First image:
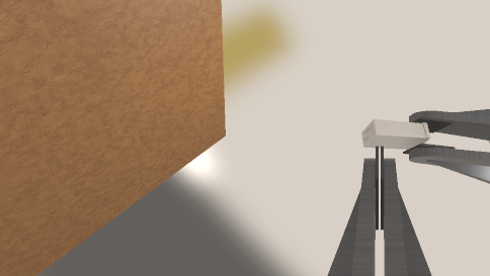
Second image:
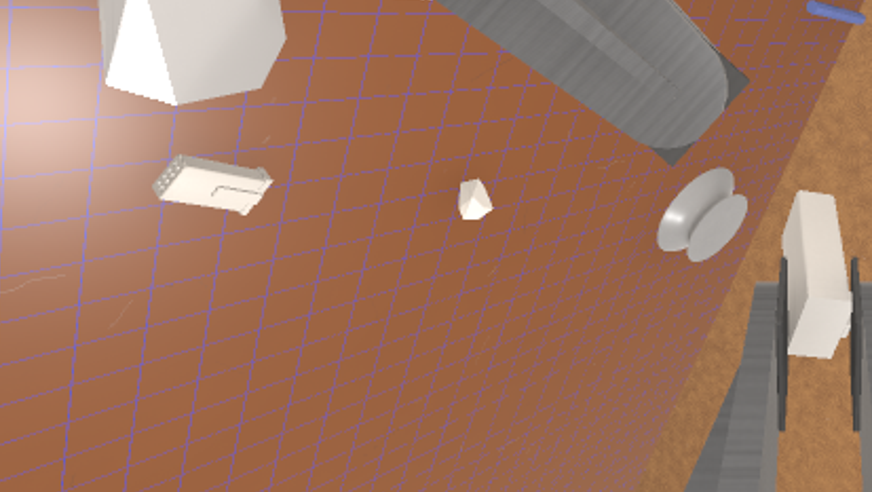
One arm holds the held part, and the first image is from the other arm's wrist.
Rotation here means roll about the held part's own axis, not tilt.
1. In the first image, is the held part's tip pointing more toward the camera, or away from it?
Toward
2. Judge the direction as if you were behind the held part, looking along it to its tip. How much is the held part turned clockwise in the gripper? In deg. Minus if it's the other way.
16
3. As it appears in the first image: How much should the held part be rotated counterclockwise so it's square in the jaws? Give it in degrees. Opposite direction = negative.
-16
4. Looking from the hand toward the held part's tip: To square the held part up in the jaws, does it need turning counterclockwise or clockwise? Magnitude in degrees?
16° counterclockwise
